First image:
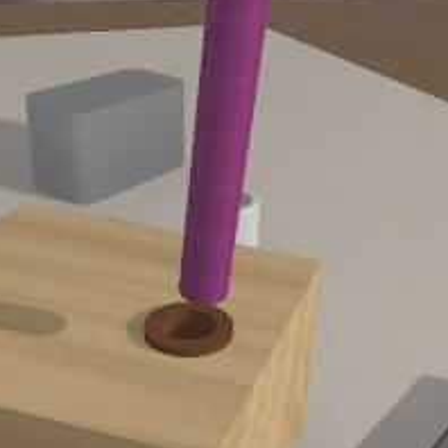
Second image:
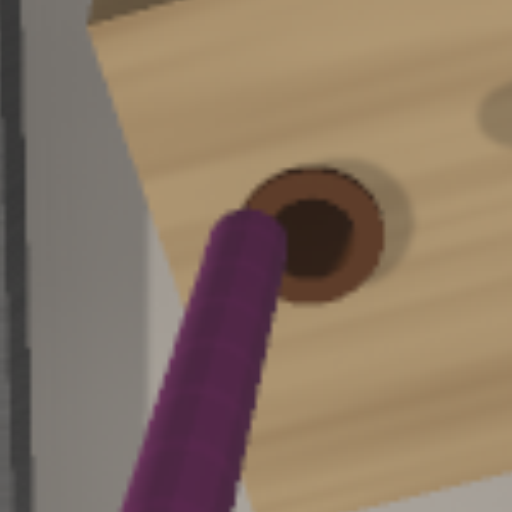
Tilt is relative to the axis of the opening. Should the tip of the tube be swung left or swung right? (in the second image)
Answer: It should be swung left.

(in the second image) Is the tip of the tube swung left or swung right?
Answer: It's swung right.

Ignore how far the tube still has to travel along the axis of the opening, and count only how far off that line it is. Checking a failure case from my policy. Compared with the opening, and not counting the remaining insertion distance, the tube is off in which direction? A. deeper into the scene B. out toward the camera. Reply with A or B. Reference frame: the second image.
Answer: B

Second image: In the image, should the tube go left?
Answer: No

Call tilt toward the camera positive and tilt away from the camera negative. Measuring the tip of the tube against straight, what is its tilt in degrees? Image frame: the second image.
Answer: -3°
